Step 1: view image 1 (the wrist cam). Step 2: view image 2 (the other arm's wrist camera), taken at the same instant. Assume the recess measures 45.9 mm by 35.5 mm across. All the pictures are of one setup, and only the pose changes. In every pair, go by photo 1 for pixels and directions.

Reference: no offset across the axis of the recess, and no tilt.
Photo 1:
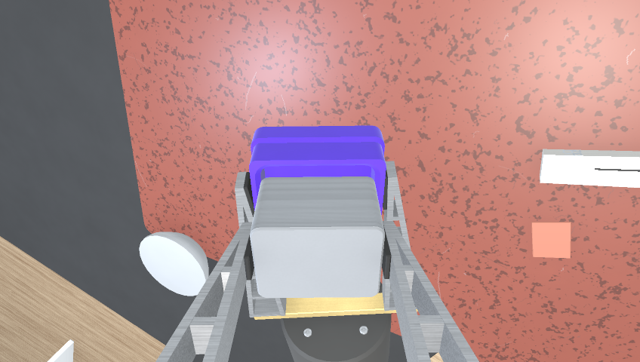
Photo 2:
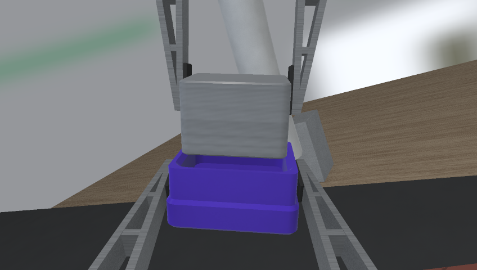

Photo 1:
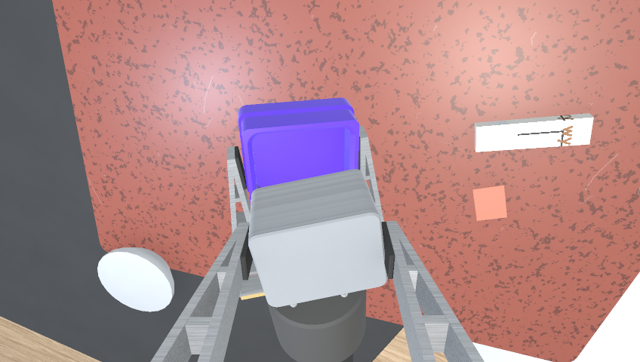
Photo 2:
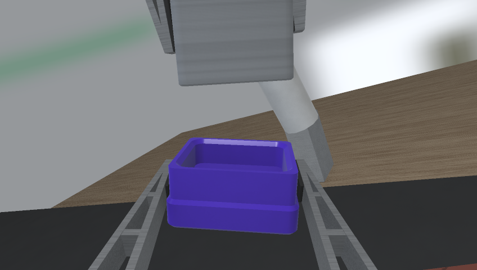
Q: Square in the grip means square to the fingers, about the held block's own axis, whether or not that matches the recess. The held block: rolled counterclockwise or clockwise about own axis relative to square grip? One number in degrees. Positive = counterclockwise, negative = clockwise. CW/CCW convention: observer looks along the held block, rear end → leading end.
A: 9
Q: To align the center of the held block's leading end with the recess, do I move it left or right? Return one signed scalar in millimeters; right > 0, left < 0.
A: 2
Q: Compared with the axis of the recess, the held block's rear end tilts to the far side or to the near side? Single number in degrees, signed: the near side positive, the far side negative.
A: 2
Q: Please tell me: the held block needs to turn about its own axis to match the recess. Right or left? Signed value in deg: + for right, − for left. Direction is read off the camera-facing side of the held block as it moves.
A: 9
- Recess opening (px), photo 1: (303, 166)
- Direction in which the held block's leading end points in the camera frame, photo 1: [-0.11, -0.51, 0.86]

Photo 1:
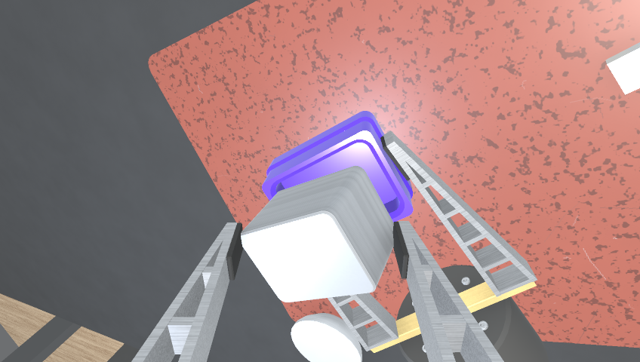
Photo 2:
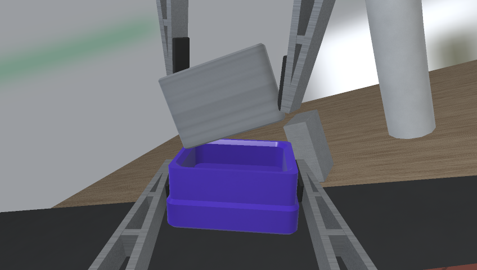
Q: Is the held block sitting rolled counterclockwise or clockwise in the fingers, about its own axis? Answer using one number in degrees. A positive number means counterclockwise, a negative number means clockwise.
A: 31
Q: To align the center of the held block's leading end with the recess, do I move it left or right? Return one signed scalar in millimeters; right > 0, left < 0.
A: 0
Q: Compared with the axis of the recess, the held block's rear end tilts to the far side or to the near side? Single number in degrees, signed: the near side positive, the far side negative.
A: -11
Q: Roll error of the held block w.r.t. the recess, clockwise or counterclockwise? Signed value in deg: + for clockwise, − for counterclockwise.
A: 1
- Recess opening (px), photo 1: (336, 198)
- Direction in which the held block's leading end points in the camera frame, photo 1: [0.40, -0.50, 0.76]

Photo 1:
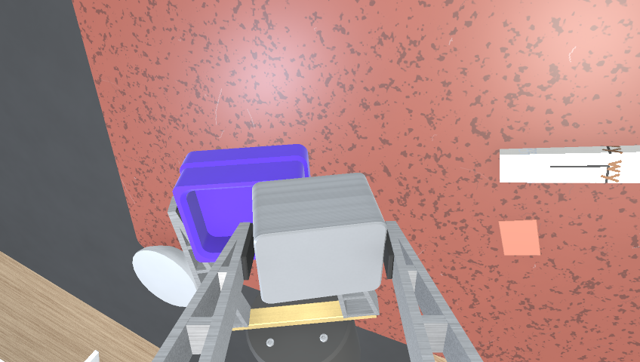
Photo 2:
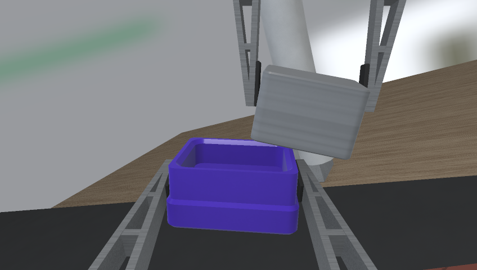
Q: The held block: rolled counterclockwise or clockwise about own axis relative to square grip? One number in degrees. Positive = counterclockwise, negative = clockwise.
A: 0
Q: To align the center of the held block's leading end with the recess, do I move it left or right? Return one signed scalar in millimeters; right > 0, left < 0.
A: -26
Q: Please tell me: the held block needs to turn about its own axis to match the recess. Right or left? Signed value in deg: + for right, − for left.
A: -4
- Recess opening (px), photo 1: (245, 223)
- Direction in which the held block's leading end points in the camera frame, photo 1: [-0.15, -0.57, 0.81]
